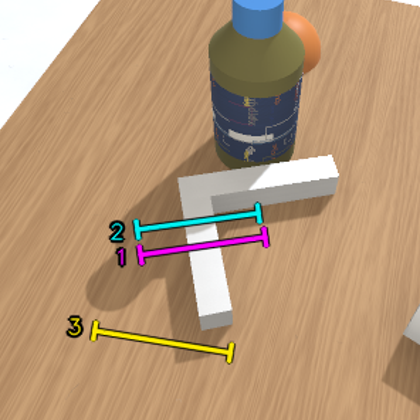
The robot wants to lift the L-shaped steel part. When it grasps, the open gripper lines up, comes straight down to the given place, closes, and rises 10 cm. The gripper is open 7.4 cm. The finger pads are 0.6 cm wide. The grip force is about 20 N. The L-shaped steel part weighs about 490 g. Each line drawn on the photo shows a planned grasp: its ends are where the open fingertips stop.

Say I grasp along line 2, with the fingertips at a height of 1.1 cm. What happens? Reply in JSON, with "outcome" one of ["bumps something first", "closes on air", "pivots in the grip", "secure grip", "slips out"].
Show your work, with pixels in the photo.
Open fingertips: (137, 229) and (258, 213)
Way in: clear.
The fingers overlap it by 0.9 cm from their tips.
Width at the pads: 1.7 cm
Once gripped, the pads press on it head-on.
Weight: about 490 g
Center of mass: (237, 216), 2.3 cm horizontally from the middle of where it's gripped
The pads can hold that.
Answer: {"outcome": "secure grip"}
